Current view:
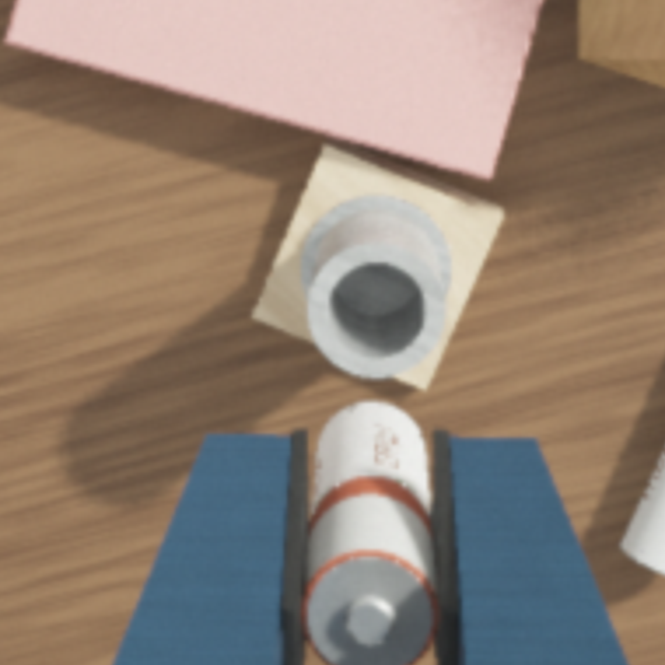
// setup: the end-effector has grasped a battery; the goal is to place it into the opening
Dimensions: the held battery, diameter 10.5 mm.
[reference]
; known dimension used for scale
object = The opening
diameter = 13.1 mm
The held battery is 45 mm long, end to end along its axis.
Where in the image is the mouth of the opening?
x=376, y=310

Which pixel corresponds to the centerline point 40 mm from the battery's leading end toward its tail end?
x=369, y=598

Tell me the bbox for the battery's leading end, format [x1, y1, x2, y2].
[319, 403, 421, 502]

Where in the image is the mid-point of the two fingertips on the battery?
x=370, y=491

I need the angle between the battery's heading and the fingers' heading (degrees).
19°

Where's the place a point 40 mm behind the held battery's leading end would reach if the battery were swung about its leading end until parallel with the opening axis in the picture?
x=370, y=599

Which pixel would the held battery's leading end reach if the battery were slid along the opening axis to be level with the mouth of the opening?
x=370, y=314

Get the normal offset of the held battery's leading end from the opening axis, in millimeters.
1.0 mm
